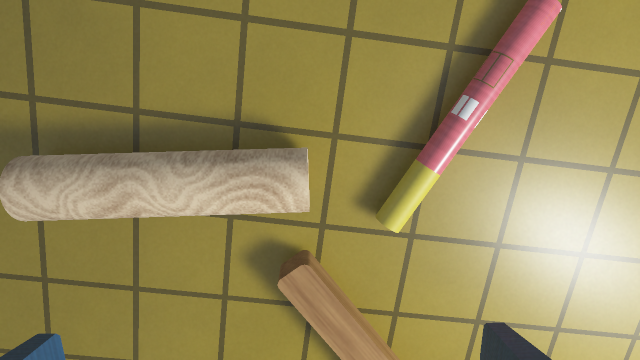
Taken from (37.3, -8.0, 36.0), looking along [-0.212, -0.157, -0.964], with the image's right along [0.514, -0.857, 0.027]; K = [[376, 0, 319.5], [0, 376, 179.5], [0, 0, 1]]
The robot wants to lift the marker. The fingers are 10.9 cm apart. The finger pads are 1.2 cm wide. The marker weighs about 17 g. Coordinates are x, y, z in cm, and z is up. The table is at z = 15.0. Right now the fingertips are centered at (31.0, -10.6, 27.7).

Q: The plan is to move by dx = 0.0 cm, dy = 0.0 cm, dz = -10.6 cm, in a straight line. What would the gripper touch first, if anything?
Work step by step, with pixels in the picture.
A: Path of the gripper's tip: (275, 346) to (292, 209)
Height above the table: 12.7 cm to 2.1 cm
After 9.5 cm, a finger hits the wooden rod at (175, 209).
Answer: The wooden rod
